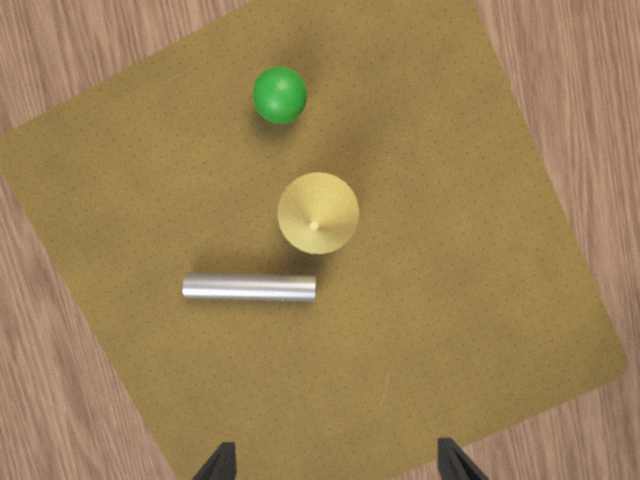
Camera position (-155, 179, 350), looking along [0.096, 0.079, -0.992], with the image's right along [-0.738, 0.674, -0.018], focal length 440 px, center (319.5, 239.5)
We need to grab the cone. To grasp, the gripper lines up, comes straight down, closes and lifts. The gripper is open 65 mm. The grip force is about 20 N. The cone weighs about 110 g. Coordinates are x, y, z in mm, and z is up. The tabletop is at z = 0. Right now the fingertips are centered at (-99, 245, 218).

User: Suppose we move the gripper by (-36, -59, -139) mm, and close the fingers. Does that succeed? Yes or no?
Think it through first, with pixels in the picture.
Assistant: Open fingertips: (259, 217) and (364, 214)
Their height above the table: 78 mm
Way in: clear.
The fingers overlap it by 27 mm from their tips.
Width at the pads: 19 mm
Once gripped, the pads press on it about 15° from head-on.
Weight: about 110 g
Center of mass: (317, 216), 3 mm horizontally from the middle of where it's gripped
The pads can hold that.
Answer: Yes
